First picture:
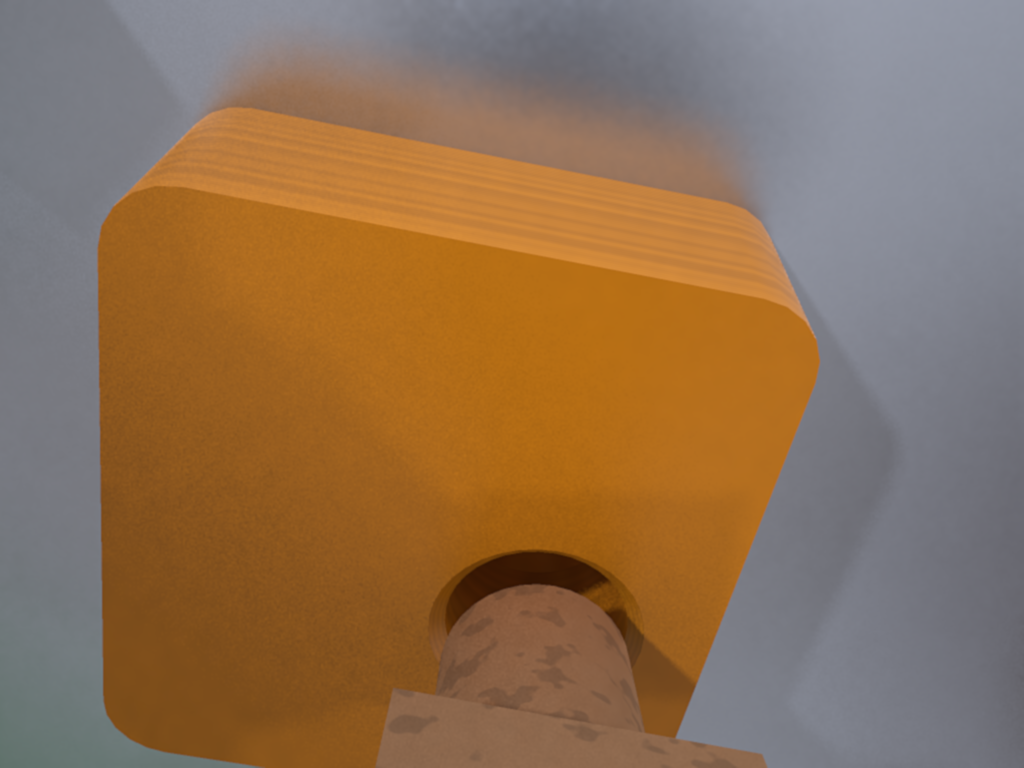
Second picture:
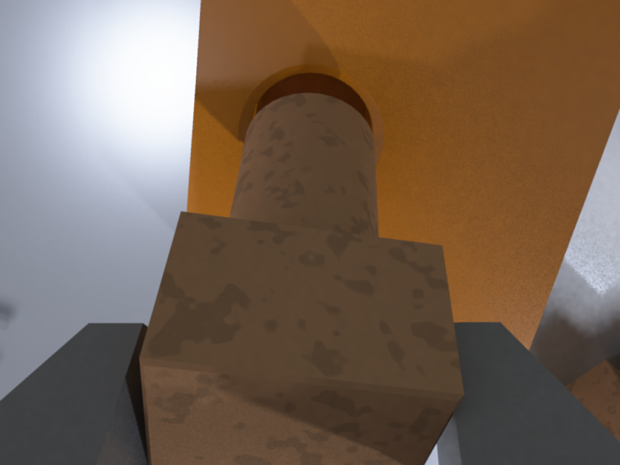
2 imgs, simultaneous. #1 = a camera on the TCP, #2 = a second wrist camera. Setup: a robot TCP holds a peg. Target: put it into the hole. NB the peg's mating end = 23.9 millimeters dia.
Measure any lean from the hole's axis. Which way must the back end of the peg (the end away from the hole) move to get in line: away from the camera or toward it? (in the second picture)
Toward it
